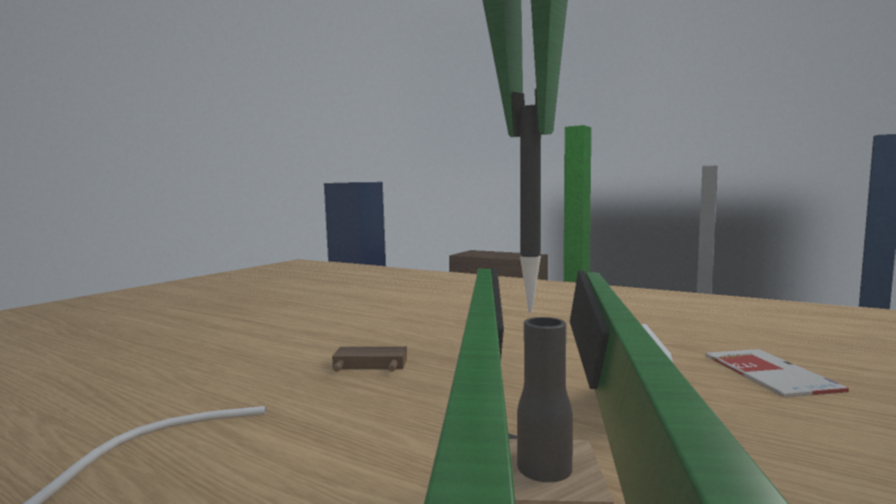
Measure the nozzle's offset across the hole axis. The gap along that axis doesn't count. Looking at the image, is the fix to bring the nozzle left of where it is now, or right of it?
The fix is to bring it right.

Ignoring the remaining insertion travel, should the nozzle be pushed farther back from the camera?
No.

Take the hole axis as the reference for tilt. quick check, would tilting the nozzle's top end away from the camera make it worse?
yes

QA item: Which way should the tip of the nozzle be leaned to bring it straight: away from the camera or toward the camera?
The tip should be leaned 3° away from the camera.

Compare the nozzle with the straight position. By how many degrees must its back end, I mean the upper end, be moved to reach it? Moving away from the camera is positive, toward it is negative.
-3°
